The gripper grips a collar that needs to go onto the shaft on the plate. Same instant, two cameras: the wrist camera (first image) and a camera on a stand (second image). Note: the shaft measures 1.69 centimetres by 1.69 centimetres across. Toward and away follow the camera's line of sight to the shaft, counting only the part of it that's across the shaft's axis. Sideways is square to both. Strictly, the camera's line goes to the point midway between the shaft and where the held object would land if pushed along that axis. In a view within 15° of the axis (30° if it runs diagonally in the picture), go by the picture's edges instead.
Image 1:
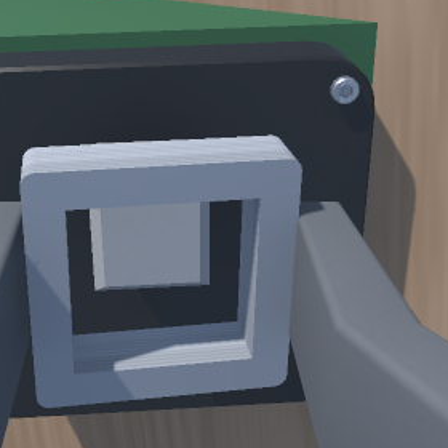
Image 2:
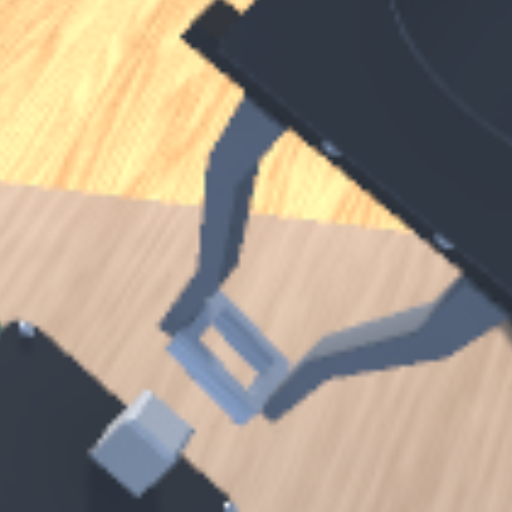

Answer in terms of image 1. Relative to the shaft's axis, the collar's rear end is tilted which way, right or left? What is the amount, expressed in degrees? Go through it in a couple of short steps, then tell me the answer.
Leading end at [155, 255]
10 mm back along its center line: [168, 306]
If it were straight, that would be at [160, 308]
The difference has a component of 8.5 px right
At about 10.08 px/mm, that's 8.5 / 10.08 = 0.8 mm
Its rear end leans asin(0.8 / 10) = 5° that way, so its leading end points left
Answer: right, 5°
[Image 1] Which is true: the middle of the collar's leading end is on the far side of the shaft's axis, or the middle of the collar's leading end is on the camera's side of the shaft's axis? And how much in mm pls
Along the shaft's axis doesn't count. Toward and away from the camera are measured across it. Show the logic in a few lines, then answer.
Image 1: leading end at [155, 255], shaft at [151, 243]
Image 2: leading end at [219, 364], shaft at [163, 423]
Let g be the gap along the axis, d the offset away from image 1's camera, and s the offset to the right in image 1
s ≈ 0.4 mm
In image 1 it looks 1.4 mm out along the axis: 0.51 g + 0.86 d = 1.4
In image 2 it looks 20.7 mm out along the axis: 0.81 g - 0.58 d + 0.11 s = 20.7
Solving: g = 18.7 mm, d = -9.5 mm
Answer: camera's side, 9.5 mm
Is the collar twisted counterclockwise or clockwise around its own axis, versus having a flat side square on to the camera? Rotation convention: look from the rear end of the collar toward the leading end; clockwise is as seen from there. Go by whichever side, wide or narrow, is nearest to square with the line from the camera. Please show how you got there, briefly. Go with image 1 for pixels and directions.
Across its leading end, its midline runs from [30, 264] to [275, 246]
Square to the camera, that would run from [35, 287] to [274, 224]
So it's rolled about 12° clockwise
Answer: clockwise
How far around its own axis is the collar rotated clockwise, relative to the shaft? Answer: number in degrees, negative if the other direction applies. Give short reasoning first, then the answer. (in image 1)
Across its leading end, its midline runs from [30, 264] to [275, 246]
Matched to the shaft, that would run from [30, 267] to [275, 244]
So it's rolled about 1° clockwise
Answer: 1
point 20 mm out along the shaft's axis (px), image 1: [158, 331]
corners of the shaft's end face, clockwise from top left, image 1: [99, 201], [199, 197], [200, 282], [105, 286]
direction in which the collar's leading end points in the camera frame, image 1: [-0.13, -0.36, 0.92]
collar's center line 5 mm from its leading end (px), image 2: [233, 353]
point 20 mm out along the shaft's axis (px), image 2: [210, 379]
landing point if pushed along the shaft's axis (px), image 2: [175, 405]
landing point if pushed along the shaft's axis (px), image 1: [149, 182]
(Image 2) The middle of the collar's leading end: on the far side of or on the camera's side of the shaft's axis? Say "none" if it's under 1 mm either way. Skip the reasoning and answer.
far side
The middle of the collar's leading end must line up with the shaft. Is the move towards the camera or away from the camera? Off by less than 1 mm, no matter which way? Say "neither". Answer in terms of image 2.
towards
